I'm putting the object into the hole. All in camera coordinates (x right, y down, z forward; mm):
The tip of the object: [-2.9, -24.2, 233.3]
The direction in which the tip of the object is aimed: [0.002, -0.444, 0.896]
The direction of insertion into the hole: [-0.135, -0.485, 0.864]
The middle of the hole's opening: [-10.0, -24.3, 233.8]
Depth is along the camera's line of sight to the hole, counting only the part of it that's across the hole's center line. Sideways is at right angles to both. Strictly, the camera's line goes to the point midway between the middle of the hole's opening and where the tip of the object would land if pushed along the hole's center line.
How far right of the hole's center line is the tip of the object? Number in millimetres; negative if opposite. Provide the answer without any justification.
6.8

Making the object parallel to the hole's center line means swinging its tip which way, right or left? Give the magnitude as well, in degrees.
7° left

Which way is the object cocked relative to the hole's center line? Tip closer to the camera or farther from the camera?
farther
